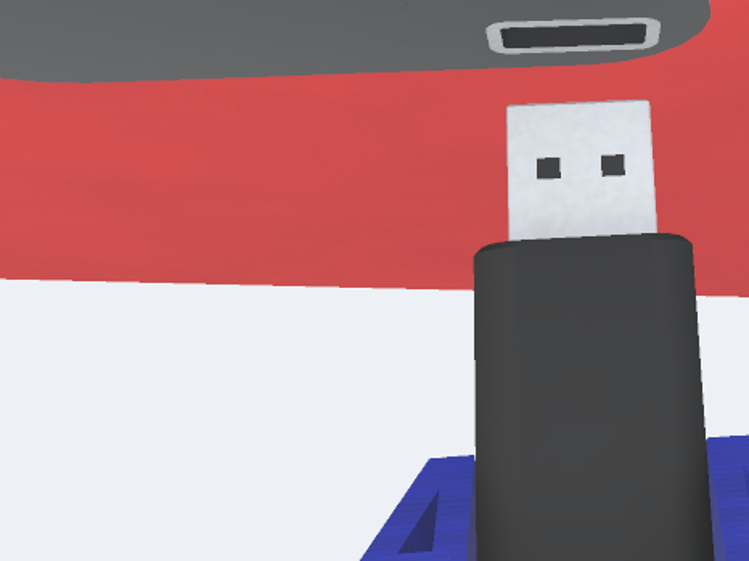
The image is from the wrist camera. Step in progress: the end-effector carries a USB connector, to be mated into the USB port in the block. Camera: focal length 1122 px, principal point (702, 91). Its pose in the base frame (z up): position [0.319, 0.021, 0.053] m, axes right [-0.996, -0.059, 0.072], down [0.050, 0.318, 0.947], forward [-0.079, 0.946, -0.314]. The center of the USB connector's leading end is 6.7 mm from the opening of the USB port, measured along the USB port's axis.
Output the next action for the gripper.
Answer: It's lined up and straight, so push it straight in.

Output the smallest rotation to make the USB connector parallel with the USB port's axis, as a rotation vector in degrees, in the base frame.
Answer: [1, 0, 0]

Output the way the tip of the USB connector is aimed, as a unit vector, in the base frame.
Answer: [0.00, -0.01, -1.00]

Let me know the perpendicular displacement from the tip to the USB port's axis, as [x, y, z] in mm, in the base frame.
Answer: [0.1, 0.0, 0.0]

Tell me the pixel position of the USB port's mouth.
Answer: (574, 35)

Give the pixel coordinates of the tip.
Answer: (578, 109)

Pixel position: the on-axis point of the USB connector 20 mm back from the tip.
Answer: (588, 346)

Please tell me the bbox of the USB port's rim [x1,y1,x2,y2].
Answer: [499, 22, 647, 48]

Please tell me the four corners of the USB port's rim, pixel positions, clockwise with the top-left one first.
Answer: (499, 27), (647, 22), (644, 43), (503, 48)

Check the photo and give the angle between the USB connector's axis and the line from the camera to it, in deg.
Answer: 73

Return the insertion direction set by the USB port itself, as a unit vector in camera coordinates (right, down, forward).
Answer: [-0.07, -0.95, 0.31]

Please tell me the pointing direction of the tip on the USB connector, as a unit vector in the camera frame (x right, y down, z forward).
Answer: [-0.07, -0.95, 0.30]

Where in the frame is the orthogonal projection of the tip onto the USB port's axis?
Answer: (577, 109)

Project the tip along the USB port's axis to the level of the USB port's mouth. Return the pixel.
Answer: (575, 35)

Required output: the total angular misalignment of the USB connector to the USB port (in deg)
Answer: 1
